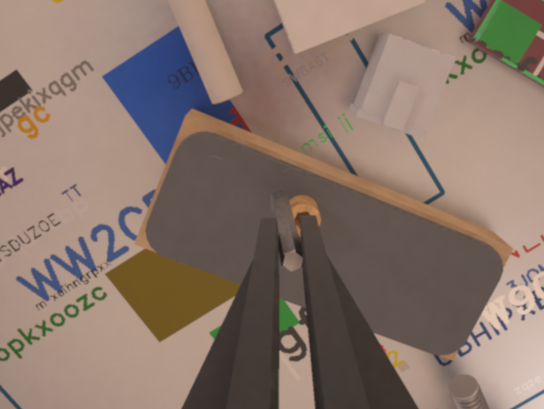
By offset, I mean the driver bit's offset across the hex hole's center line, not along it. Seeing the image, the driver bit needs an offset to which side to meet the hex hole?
The right

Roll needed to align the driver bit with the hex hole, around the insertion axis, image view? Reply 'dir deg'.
cw 12

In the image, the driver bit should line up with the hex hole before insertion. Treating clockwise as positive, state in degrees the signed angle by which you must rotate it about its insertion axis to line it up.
+12°

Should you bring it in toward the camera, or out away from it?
Out away from it

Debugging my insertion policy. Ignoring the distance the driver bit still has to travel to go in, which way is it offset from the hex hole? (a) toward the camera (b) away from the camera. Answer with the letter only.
a

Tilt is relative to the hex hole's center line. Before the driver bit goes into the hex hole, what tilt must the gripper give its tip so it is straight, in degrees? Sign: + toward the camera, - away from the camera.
-3°

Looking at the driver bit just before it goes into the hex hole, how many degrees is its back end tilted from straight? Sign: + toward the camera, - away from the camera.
-3°

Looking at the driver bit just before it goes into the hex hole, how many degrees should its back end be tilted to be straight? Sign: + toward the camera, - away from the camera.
+3°

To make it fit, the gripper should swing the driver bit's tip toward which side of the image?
Right

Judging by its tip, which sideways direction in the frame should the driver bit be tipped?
Right
